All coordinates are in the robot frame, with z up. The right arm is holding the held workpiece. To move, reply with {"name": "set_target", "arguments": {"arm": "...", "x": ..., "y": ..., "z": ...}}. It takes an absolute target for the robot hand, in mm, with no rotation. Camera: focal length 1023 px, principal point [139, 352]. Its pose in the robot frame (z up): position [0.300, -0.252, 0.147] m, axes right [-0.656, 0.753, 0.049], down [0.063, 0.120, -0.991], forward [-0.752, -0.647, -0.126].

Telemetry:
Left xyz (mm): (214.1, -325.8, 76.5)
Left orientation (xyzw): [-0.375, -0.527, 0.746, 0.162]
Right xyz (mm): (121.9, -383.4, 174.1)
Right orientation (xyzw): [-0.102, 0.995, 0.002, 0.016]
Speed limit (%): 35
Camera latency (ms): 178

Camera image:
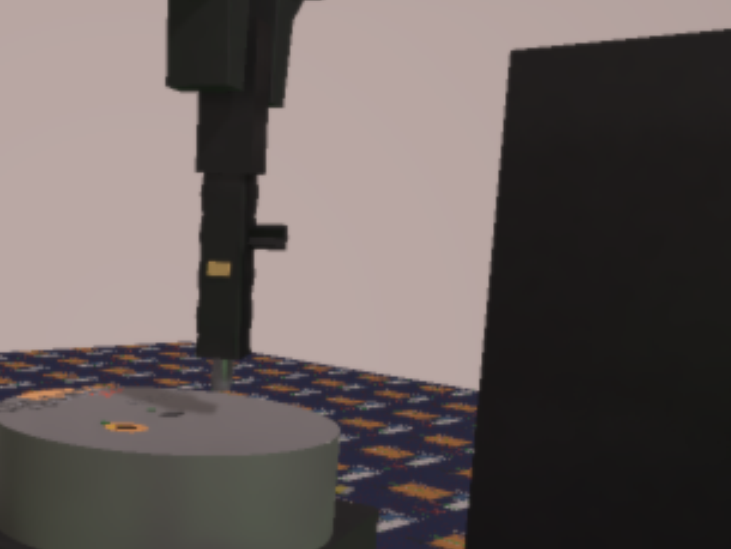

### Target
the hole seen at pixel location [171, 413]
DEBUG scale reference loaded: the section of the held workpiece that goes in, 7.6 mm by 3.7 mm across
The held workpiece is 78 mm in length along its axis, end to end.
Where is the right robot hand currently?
(121.9, -383.4, 174.1)
